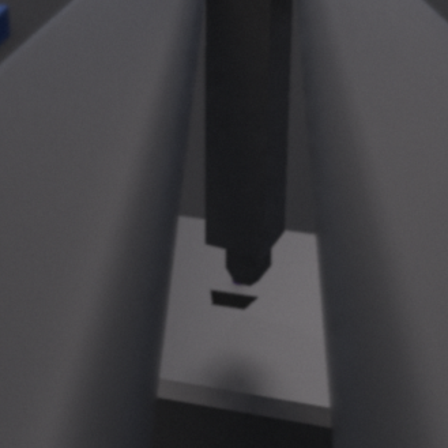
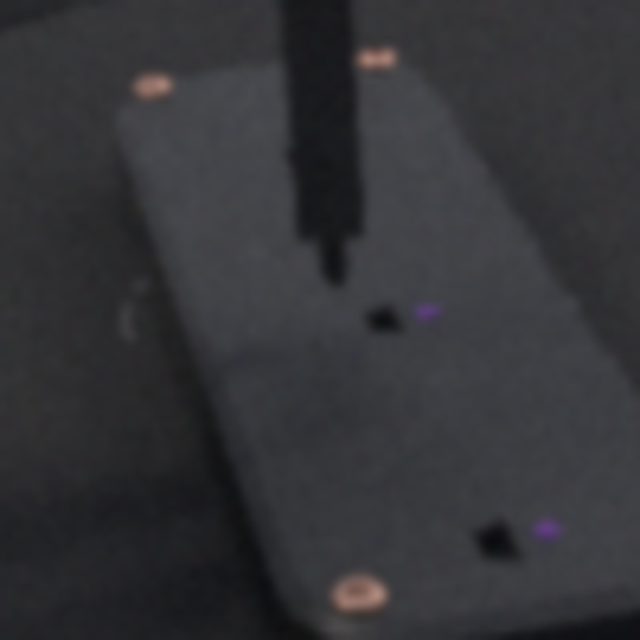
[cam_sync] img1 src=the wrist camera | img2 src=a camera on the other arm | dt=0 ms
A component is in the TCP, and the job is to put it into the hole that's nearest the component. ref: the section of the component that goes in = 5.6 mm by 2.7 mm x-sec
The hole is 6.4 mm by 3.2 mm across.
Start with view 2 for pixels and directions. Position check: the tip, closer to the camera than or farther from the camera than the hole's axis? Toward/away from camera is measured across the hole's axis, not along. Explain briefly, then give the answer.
View 2: tip at (334, 280), hole at (383, 320)
View 1: tip at (244, 281), hole at (231, 300)
Let g be the gap along the axis, d the offset away from view 2's camera, and s the offset to the right in view 2
s ≈ -4.5 mm
In view 2 it looks 4.1 mm out along the axis: 0.89 g + 0.46 d = 4.1
In view 1 it looks 1.5 mm across the axis (right is positive): -0.91 d + 0.41 s = 1.5
Solving: g = 6.5 mm, d = -3.7 mm
Answer: closer
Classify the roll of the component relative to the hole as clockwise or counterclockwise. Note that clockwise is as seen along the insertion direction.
clockwise
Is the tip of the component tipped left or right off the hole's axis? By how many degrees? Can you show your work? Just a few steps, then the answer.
Tip at (334, 280)
20 mm back along its center line: (321, 84)
If it were straight, that would be at (321, 84)
The difference has a component of 0.0 px left
At about 10.99 px/mm, that's 0.0 / 10.99 = 0.0 mm
Its top leans asin(0.0 / 20) = 0° that way
Answer: 0 deg
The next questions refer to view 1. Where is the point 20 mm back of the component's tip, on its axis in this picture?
(247, 129)
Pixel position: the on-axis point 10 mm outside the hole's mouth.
(232, 231)
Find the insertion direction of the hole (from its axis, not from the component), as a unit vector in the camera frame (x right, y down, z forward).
[-0.01, 0.90, 0.43]
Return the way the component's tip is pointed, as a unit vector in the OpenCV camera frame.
[-0.01, 0.90, 0.43]
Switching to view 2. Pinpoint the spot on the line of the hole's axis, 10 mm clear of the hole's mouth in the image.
(378, 228)
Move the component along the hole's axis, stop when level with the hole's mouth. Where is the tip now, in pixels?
(338, 341)
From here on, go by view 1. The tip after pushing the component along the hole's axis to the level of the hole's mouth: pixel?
(243, 326)
